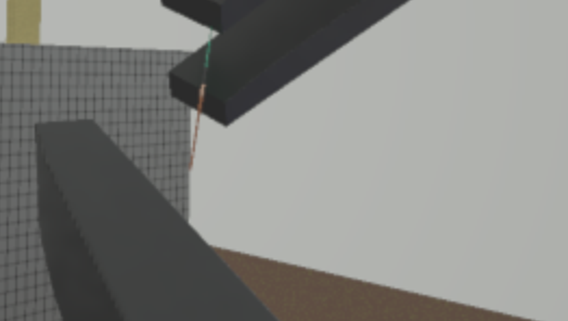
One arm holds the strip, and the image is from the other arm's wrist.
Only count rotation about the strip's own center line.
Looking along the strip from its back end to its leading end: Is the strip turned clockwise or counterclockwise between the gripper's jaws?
Counterclockwise
